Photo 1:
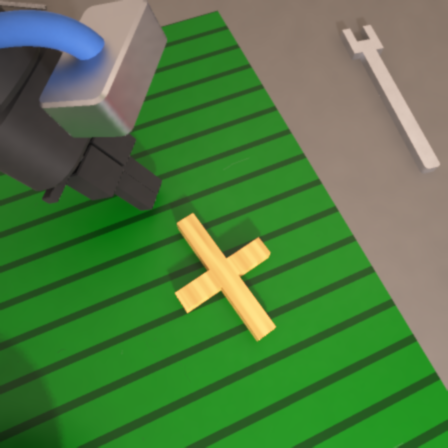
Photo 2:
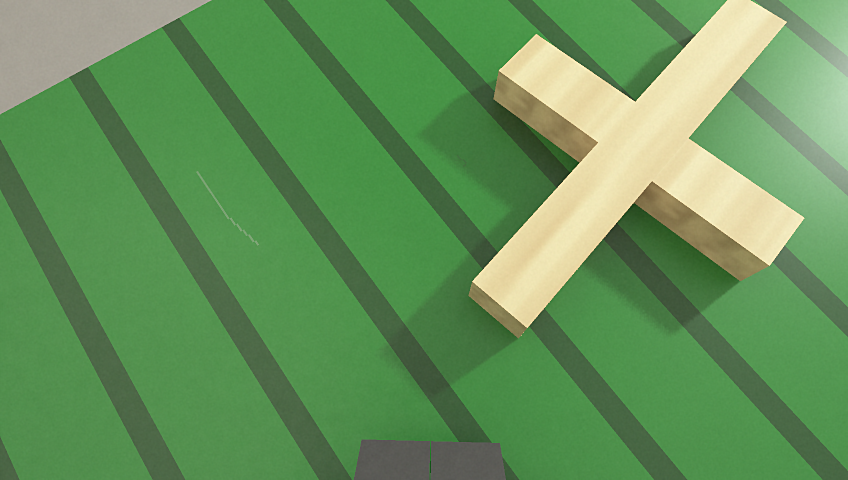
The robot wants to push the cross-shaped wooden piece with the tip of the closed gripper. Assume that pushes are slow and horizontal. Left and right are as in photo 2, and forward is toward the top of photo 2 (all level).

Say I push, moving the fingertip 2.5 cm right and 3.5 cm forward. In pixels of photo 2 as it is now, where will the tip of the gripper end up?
(547, 284)

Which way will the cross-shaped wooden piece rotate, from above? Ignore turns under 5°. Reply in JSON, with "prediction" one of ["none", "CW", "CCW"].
{"prediction": "none"}
